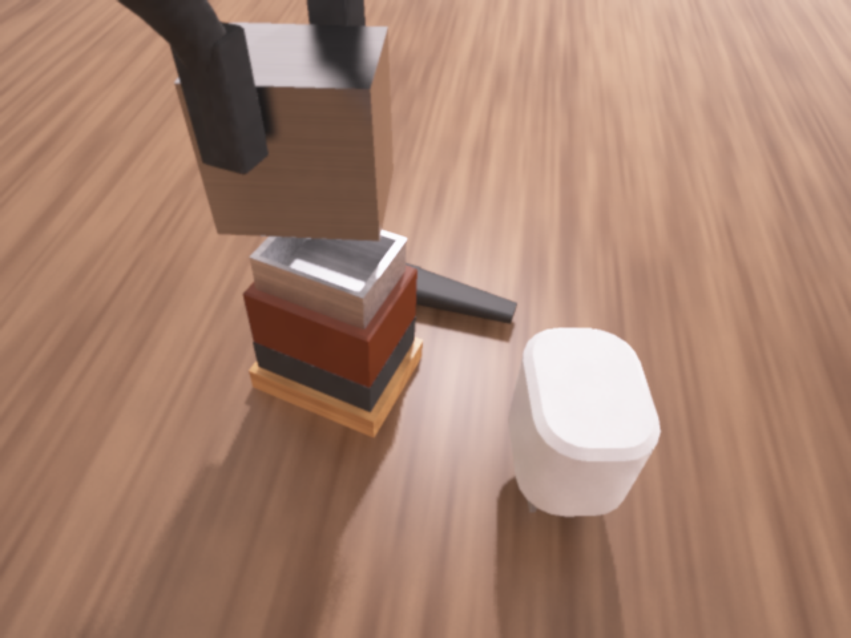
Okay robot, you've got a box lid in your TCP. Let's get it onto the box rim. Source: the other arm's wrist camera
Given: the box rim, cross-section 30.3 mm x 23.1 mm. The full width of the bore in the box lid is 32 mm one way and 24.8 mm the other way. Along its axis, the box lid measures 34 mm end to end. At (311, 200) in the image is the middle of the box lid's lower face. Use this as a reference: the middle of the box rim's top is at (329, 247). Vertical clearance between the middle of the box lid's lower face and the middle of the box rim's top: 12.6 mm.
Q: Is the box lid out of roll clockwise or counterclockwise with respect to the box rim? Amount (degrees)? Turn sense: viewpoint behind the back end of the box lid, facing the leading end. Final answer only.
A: Counterclockwise, 20 deg

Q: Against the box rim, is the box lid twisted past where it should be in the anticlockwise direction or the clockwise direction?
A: anticlockwise

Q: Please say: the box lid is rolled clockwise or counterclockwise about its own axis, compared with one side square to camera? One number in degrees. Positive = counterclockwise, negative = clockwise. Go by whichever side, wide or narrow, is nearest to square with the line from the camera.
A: -16

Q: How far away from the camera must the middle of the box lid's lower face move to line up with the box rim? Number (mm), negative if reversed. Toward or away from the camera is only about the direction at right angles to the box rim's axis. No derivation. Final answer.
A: -2

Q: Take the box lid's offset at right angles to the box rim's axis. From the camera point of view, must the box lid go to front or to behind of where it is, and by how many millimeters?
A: To front, 2 mm

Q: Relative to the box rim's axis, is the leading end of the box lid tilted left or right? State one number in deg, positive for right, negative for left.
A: 2

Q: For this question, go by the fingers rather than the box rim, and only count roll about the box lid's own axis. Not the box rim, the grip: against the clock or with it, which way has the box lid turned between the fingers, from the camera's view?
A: against

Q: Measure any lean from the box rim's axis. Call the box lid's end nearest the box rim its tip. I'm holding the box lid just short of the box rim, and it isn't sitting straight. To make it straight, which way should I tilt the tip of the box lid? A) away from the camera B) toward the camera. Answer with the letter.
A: A

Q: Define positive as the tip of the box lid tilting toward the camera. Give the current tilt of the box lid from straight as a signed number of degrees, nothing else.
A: 3
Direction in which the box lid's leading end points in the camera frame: [0.00, 0.70, 0.71]
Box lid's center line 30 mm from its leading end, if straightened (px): (298, 76)
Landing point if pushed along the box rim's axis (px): (315, 242)
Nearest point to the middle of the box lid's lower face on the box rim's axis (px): (326, 205)
